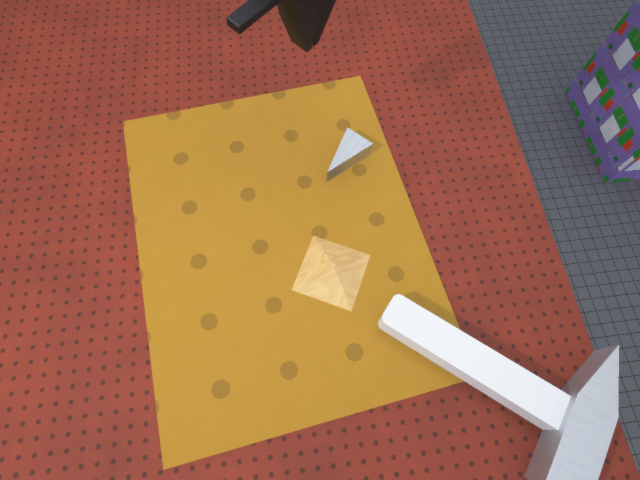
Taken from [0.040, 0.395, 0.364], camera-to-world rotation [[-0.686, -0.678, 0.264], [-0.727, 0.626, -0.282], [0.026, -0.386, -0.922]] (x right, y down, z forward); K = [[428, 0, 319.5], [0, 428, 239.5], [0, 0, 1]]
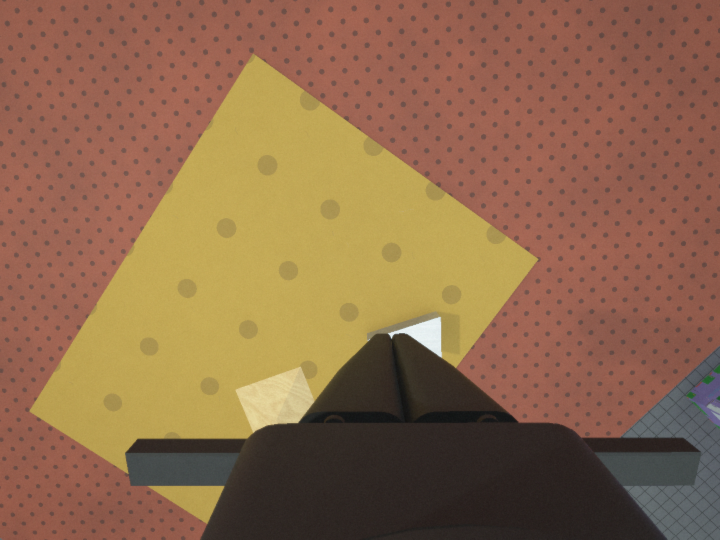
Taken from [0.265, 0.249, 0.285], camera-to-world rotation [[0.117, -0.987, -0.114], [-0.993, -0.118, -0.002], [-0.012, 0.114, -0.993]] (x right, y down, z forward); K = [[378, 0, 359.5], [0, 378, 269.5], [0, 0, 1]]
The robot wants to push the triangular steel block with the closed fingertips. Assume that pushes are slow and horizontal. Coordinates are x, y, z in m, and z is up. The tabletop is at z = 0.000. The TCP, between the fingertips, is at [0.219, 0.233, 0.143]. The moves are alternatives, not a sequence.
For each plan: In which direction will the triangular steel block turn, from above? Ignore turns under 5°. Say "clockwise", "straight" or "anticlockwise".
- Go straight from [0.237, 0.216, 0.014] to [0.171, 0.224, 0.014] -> anticlockwise
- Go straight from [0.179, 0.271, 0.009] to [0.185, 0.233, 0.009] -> straight
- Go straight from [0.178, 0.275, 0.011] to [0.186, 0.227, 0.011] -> straight
